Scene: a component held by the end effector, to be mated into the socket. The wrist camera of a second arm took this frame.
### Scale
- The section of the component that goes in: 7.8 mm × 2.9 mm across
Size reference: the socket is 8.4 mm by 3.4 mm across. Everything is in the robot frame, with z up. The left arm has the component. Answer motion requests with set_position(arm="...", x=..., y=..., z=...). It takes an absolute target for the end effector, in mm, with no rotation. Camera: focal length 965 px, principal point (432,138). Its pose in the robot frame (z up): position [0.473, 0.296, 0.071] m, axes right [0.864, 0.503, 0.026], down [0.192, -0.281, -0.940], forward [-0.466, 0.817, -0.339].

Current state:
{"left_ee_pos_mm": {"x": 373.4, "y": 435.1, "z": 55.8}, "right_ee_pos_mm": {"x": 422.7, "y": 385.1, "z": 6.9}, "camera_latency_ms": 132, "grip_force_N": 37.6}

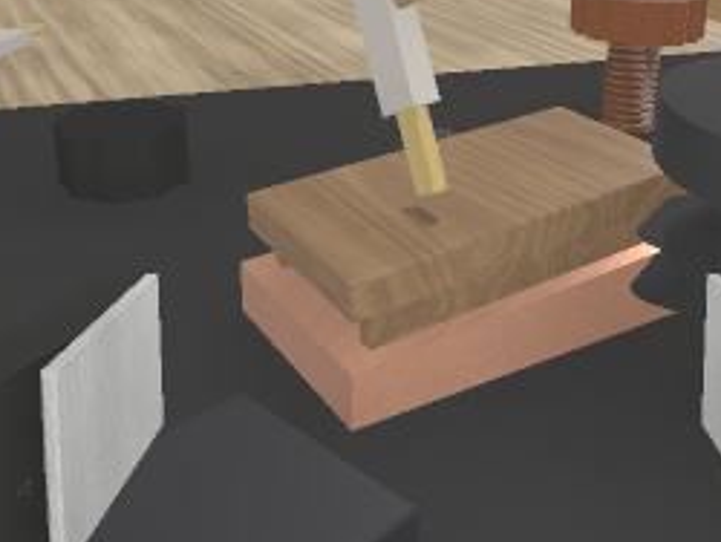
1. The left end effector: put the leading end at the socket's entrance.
set_position(arm="left", x=371.4, y=434.6, z=51.3)
